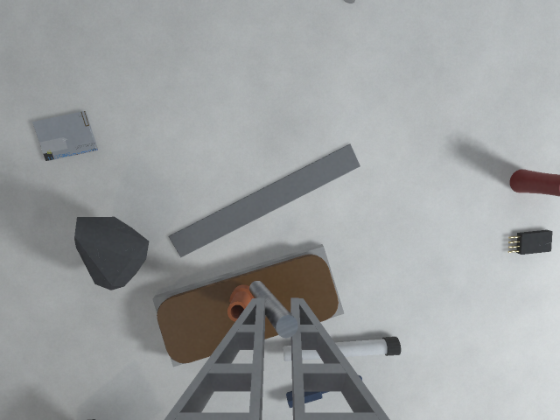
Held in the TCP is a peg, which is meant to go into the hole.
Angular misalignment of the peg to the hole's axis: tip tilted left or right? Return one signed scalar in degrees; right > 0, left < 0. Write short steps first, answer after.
Tip at x=257, y=288
50 mm back along its center line: x=285, y=324
If it were straight, that would be at x=247, y=324
The difference has a component of 37.4 px right
At about 3.23 px/mm, that's 37.4 / 3.23 = 11.6 mm
Its tail end leans asin(11.6 / 50) = 13° that way, so its tip points left
Answer: -13
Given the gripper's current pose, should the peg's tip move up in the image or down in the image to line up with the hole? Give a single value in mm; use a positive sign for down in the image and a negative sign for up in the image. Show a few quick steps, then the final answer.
Tip at x=257, y=288, hole at x=237, y=311
Gap along the axis ≈ 30.6 mm
Pushed straight in, it lands at x=260, y=275
Its miss has a component of 35.9 px up in the image
Scale that way ≈ 1.83 px/mm
Offset = 35.9 / 1.83 = 19.6 mm
Answer: 19.6
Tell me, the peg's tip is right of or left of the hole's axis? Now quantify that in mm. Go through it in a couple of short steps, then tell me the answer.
Tip at x=257, y=288, hole at x=237, y=311
Gap along the axis ≈ 30.6 mm
Pushed straight in, it lands at x=260, y=275
Its miss has a component of 22.6 px right
Scale that way ≈ 1.83 px/mm
Offset = 22.6 / 1.83 = 12.3 mm
Answer: right, 12.3 mm
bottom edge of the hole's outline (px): x=237, y=318
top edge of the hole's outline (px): x=237, y=304
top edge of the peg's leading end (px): x=257, y=280
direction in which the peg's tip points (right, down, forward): [-0.24, 0.00, 0.97]
